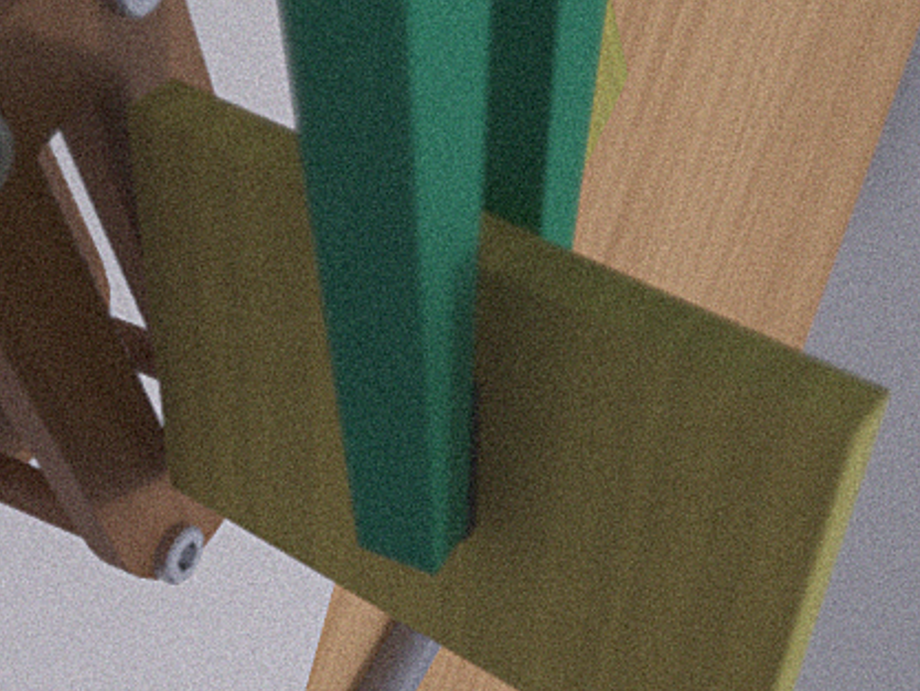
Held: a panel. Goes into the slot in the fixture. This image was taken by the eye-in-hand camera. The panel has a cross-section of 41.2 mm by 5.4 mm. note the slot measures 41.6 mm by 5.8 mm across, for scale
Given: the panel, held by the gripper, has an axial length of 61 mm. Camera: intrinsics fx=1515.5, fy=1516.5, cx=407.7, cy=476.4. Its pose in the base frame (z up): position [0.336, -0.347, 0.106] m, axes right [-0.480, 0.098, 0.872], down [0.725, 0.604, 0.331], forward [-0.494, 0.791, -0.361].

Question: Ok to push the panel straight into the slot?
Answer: No. Tilt the panel's rear end 7° toward the top of the picture and 4° to the far side, pivoting on its leading end. Turn it 16° counterclockwise, as seen from its rear end. Move the panel 1 mm toward the bottom of the picture and 1 mm to the near side. Then slide it straight in.
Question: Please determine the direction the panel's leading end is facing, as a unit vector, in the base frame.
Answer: [-0.13, -0.01, -0.99]
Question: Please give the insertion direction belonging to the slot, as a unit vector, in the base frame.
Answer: [0.00, 0.00, -1.00]
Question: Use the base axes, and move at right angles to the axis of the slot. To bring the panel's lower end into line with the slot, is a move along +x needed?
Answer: Yes
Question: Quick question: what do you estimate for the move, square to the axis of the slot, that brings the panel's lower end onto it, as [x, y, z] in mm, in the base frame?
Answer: [1.5, 0.2, 0.0]
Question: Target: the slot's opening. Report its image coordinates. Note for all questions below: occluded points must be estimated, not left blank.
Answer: (141, 306)
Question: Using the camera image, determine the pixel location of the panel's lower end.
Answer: (170, 300)
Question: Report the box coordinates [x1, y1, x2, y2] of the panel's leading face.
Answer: [124, 76, 206, 485]
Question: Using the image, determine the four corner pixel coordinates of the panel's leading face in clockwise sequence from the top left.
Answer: (124, 104), (172, 76), (206, 455), (168, 485)
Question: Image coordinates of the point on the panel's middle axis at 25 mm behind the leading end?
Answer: (397, 418)
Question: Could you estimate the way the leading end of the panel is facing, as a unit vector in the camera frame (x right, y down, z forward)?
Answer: [-0.80, -0.43, 0.41]
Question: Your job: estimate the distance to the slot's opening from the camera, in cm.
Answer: 13.6 cm
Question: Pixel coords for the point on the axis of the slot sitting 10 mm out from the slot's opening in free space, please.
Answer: (235, 340)
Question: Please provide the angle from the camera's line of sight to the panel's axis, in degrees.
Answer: 55
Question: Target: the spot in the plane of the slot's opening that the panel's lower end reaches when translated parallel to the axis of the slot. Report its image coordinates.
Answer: (150, 293)
